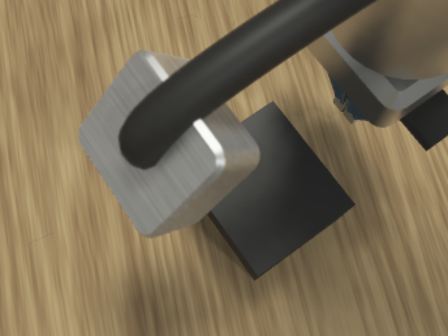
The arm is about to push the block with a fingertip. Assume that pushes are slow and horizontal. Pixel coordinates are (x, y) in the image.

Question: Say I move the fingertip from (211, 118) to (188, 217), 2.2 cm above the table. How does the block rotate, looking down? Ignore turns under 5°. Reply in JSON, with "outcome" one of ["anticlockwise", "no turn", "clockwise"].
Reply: {"outcome": "anticlockwise"}
